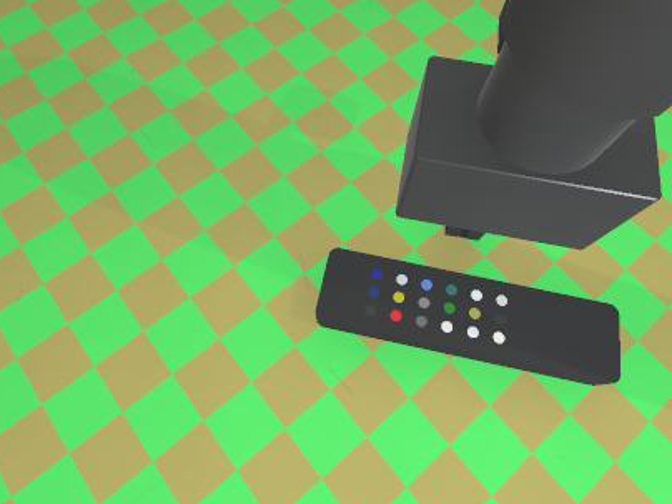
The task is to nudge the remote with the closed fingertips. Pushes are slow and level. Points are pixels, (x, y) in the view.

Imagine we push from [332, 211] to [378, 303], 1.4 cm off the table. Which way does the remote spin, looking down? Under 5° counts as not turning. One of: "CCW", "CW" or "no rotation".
CCW
